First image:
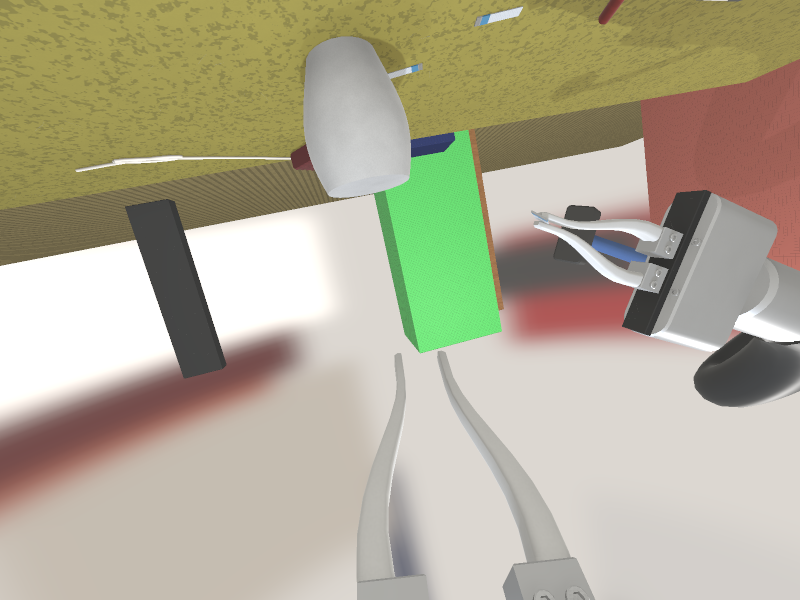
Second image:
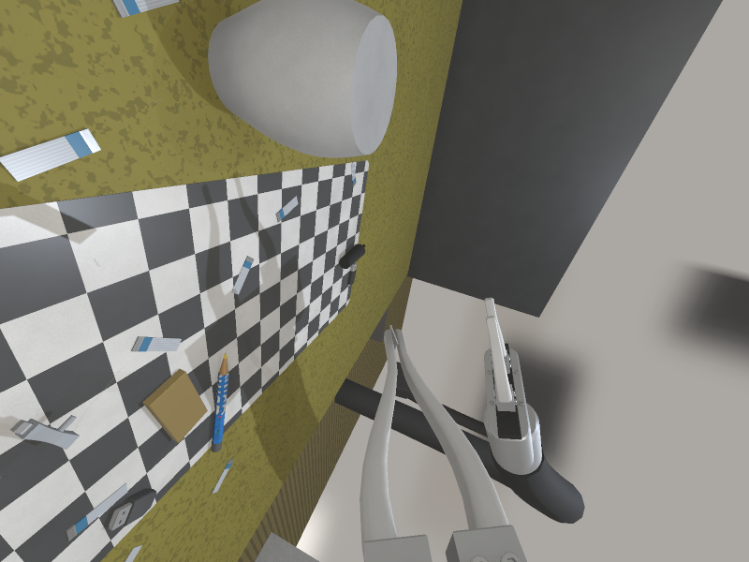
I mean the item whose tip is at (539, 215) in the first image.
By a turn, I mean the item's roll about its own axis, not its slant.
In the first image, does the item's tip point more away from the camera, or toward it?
toward

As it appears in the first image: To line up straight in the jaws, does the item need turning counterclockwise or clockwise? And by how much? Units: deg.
counterclockwise, 16.6 degrees

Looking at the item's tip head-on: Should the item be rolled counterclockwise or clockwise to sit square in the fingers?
counterclockwise

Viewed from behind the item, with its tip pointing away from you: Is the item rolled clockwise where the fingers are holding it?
no

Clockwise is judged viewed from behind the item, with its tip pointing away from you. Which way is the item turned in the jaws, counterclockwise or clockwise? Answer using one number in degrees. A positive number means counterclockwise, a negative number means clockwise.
16.6
